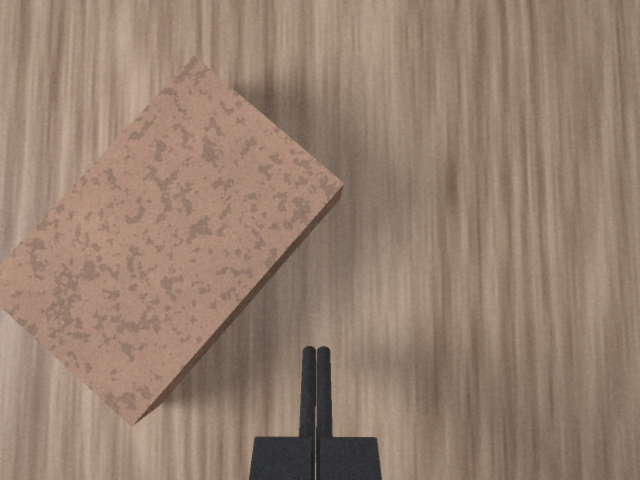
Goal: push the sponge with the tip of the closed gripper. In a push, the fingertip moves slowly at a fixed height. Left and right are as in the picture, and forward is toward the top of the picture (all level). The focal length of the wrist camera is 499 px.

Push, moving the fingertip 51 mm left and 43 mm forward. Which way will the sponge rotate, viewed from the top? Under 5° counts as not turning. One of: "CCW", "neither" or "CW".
neither

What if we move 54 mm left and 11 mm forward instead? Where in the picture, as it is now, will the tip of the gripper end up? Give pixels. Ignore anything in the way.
(152, 325)

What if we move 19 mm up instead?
(316, 367)
